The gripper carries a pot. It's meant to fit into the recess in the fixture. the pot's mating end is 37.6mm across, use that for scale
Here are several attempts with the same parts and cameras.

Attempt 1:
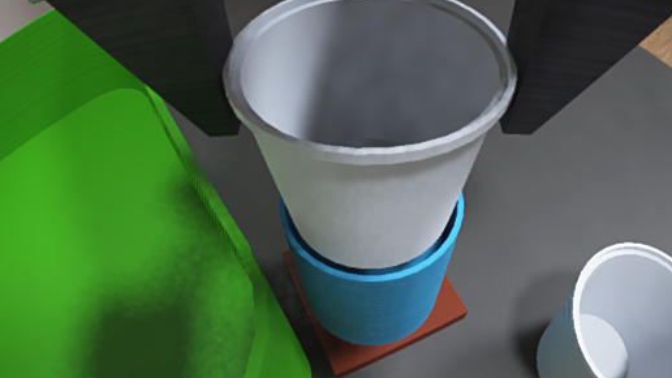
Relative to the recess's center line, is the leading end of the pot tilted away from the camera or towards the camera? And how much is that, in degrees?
0°
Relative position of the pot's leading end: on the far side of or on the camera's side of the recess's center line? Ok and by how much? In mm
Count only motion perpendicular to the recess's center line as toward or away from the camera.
Camera's side, 0.6 mm
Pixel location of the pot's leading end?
[370, 196]
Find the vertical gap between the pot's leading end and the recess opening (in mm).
0.6 mm

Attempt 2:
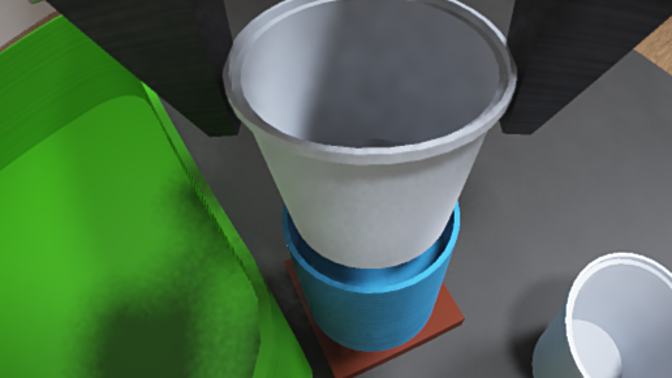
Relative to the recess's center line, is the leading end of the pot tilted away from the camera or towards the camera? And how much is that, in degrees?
0°
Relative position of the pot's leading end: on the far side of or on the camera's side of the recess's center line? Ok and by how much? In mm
0.0 mm
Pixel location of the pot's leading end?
[370, 196]
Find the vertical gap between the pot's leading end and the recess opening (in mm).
5.6 mm

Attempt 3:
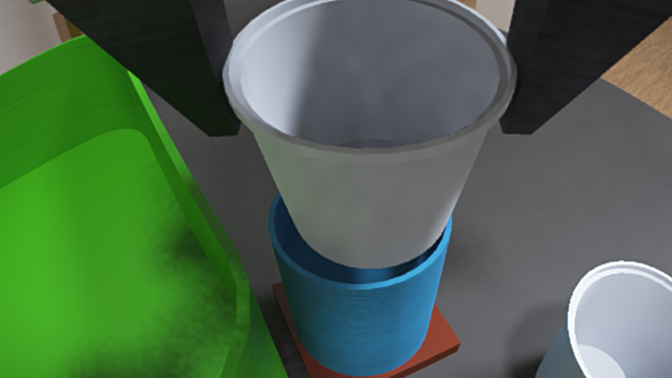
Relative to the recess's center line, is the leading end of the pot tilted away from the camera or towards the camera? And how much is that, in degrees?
Away, 9°
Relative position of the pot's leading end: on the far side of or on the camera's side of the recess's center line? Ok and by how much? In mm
Far side, 1.4 mm
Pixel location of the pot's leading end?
[370, 196]
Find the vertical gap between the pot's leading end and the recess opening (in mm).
3.6 mm
